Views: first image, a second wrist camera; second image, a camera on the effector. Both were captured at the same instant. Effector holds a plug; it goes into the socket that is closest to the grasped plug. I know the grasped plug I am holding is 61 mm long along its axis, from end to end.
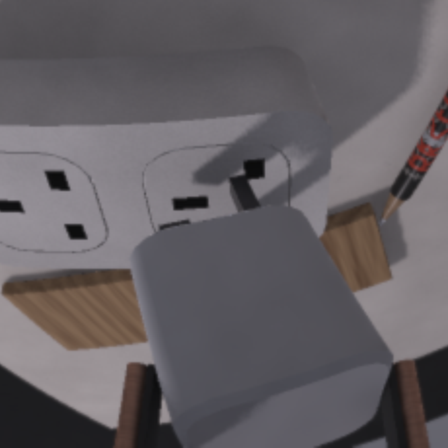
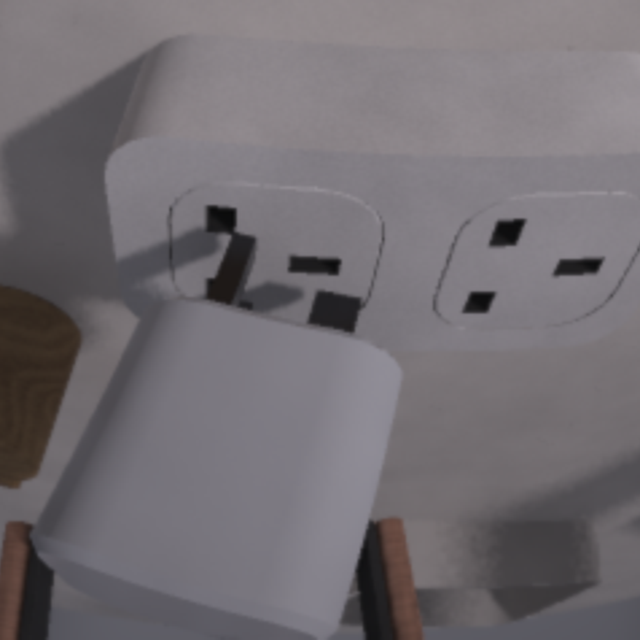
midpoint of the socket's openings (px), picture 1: (219, 200)
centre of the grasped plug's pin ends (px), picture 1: (203, 219)
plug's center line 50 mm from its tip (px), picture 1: (271, 384)
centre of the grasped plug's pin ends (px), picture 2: (296, 289)
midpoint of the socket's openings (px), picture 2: (272, 262)
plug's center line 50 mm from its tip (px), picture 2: (204, 550)
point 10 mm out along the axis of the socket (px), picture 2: (267, 306)
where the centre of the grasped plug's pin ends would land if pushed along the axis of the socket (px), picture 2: (299, 263)
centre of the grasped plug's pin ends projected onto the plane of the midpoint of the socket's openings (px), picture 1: (201, 203)

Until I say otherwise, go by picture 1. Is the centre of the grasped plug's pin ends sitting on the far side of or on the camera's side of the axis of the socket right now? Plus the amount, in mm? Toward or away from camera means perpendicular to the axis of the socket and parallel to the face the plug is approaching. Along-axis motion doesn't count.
far side, 0.3 mm

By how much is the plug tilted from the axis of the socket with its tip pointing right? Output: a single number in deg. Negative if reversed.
-10

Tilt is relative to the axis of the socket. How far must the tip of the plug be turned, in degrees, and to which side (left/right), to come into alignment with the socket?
10 degrees, right

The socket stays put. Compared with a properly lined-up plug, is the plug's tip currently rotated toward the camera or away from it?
The tip is rotated 3° away from the camera.

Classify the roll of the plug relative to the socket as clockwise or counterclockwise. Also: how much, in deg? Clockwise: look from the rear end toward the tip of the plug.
0°

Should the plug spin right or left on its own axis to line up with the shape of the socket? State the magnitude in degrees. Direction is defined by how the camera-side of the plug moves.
0°
